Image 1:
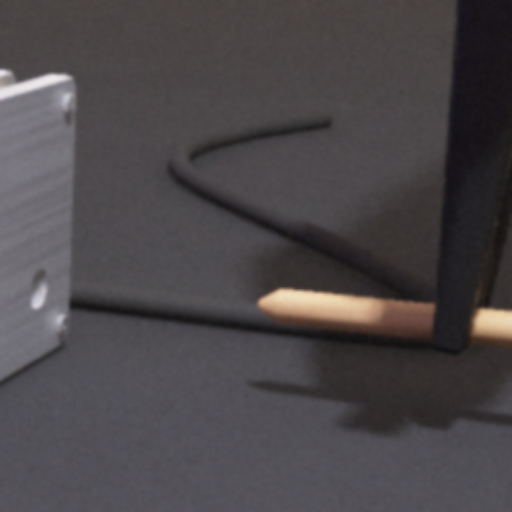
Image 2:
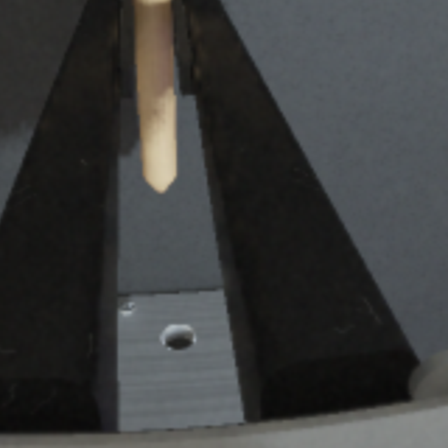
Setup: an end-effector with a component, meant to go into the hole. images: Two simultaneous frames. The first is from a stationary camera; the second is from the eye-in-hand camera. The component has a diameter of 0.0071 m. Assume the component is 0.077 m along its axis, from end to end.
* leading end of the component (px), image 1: [260, 304]
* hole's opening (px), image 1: [38, 288]
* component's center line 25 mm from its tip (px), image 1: [378, 316]
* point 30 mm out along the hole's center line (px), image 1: [169, 304]
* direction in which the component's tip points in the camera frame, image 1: [-0.90, -0.10, 0.41]
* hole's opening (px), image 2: [178, 336]
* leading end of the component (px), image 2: [160, 188]
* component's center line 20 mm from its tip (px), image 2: [156, 110]
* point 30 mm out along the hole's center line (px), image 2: [172, 249]
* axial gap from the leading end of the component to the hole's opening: 49.2 mm
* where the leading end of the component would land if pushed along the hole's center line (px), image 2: [172, 342]
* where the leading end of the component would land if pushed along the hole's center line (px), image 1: [42, 277]
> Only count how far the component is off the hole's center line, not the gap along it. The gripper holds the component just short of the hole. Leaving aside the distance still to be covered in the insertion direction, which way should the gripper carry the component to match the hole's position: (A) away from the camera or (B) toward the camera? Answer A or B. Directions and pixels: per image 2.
A
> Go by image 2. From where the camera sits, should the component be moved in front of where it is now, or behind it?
behind
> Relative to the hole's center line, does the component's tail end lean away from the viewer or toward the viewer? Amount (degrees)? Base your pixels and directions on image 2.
toward, 2 degrees
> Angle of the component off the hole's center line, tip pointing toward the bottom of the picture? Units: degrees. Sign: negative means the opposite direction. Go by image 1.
1
